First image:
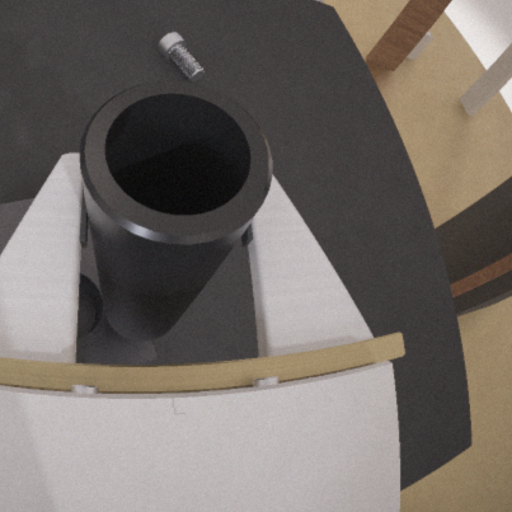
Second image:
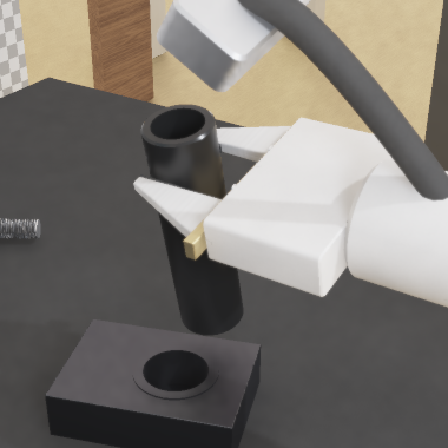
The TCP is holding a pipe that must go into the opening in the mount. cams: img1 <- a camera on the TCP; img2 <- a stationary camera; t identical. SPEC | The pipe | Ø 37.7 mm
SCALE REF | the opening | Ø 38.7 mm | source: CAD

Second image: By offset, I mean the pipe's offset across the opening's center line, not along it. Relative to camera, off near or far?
Far
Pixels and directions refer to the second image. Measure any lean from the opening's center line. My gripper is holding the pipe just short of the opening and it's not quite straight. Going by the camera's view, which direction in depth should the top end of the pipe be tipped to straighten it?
Away from the camera
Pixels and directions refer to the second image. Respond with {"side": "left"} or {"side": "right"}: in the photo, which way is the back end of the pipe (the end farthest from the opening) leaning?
{"side": "left"}
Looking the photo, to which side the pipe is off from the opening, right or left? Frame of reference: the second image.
Right
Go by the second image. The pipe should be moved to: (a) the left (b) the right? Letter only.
a
